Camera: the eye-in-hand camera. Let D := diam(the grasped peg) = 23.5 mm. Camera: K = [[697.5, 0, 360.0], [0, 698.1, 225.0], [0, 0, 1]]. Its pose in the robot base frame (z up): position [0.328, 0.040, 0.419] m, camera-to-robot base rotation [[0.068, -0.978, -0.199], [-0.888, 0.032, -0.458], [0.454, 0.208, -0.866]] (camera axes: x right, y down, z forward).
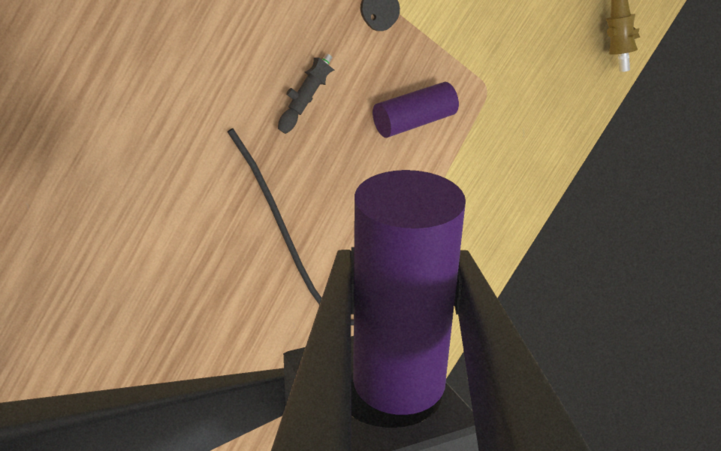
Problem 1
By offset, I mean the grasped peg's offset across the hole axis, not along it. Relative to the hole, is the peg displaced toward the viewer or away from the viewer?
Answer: Away from the viewer
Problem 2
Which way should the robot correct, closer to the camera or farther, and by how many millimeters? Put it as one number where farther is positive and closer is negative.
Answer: -1 mm
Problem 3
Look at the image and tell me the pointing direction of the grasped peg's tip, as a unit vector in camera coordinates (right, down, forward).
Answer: [-0.01, 0.83, 0.56]
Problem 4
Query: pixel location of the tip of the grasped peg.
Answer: (399, 378)
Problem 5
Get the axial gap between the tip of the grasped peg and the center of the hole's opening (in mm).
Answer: 4
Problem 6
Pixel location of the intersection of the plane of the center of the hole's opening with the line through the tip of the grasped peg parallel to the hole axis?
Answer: (398, 392)
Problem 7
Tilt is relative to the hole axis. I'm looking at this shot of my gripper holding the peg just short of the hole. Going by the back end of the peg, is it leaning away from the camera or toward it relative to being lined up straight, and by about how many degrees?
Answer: Toward the camera, 11°
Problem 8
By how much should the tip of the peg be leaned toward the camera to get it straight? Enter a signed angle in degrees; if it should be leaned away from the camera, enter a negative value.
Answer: 11°
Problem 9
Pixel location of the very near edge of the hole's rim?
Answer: (388, 424)
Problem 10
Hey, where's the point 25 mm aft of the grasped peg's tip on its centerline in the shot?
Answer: (403, 303)
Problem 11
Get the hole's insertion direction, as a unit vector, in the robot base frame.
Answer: [-0.98, -0.15, -0.15]
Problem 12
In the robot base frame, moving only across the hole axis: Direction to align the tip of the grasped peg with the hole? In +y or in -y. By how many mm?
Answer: 2 mm +y
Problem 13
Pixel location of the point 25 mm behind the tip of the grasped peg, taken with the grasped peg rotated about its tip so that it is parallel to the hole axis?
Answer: (402, 291)
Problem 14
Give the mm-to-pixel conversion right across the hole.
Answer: 3.9
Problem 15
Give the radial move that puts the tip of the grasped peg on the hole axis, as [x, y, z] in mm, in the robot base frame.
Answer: [-0.3, 2.4, -0.7]
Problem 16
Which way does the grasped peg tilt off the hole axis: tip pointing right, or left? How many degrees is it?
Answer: 1 degree left
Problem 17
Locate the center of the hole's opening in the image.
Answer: (389, 393)
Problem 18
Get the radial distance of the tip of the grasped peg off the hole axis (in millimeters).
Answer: 3
